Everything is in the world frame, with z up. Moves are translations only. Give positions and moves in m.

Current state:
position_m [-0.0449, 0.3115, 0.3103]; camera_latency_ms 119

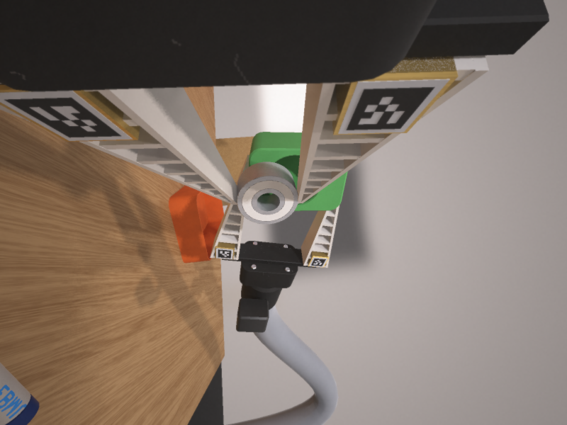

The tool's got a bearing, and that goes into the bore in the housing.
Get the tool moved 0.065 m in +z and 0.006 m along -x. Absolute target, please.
[-0.0509, 0.3115, 0.3753]

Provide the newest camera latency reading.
119 ms
